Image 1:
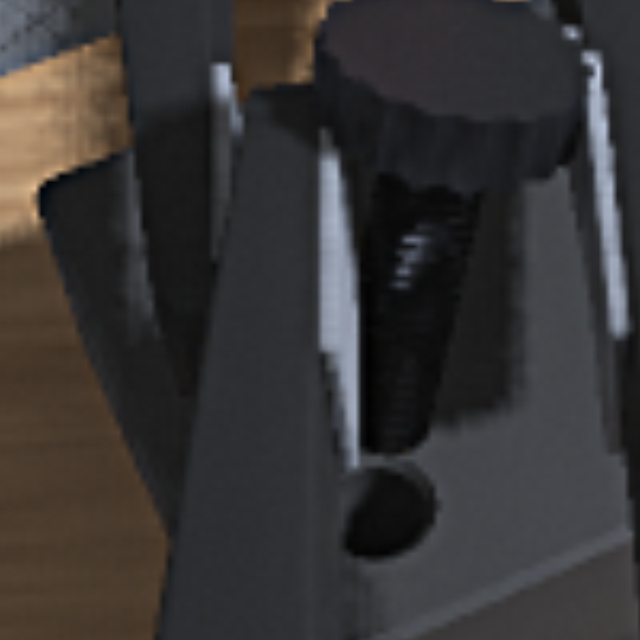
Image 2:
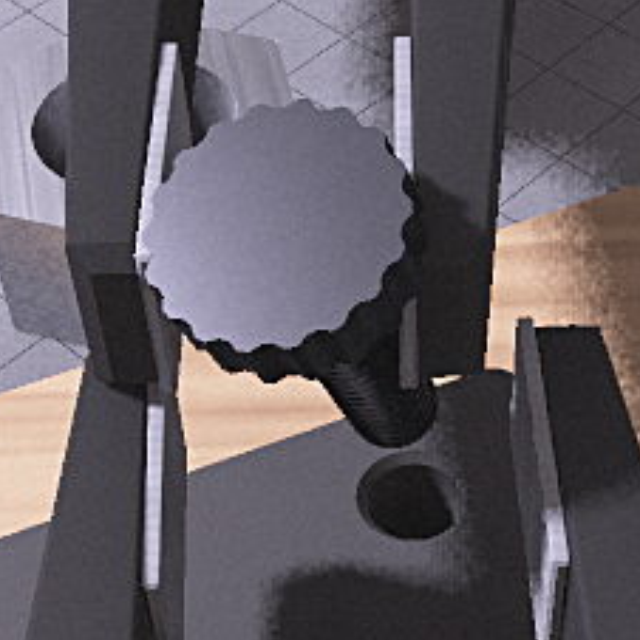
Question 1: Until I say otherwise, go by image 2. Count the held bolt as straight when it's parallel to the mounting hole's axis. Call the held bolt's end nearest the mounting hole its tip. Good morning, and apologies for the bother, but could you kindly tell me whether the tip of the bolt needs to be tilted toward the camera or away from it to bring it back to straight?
Toward
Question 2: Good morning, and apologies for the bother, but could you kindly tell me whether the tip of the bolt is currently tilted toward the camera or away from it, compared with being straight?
Away
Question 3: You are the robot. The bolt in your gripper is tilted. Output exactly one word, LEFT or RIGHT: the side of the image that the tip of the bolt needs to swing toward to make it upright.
LEFT
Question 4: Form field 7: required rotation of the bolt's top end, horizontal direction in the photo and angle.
Right, 13.2°
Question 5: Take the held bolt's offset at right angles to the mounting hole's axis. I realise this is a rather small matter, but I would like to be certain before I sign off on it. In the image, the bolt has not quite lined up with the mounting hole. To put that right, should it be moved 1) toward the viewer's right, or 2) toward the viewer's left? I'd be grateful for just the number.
1
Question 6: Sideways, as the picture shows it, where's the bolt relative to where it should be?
Too far left
